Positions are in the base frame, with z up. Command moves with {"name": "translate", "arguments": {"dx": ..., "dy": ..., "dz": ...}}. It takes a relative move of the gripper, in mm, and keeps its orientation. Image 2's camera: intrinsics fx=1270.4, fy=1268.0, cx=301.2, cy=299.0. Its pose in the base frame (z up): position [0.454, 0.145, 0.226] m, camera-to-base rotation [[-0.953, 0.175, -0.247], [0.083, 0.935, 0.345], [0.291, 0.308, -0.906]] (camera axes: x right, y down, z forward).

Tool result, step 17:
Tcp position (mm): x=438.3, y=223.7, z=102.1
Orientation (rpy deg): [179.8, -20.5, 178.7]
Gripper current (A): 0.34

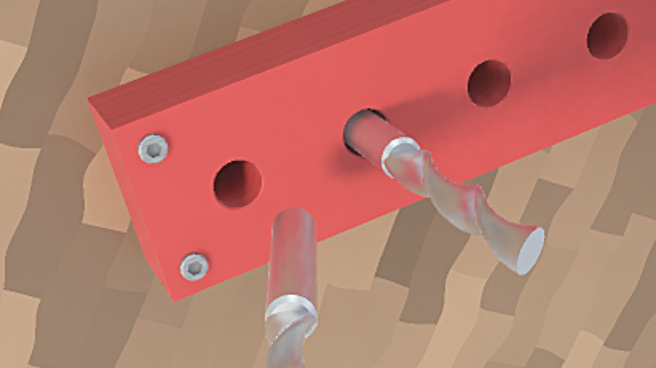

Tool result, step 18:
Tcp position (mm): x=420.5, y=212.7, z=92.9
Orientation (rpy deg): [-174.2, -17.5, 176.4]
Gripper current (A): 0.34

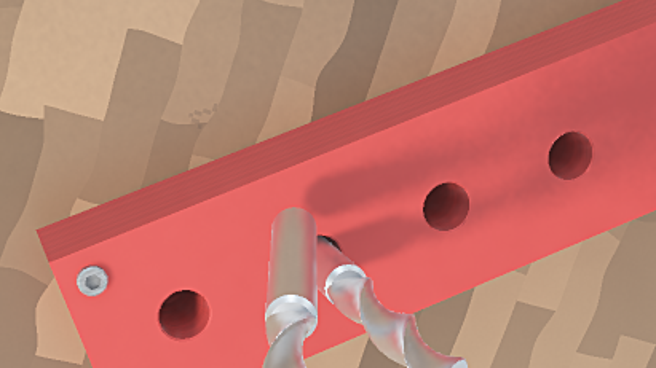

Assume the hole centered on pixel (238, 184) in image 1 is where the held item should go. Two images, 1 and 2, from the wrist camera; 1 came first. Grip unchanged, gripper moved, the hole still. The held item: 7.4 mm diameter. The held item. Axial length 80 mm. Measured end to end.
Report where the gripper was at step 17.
x=438.3, y=223.7, z=102.1
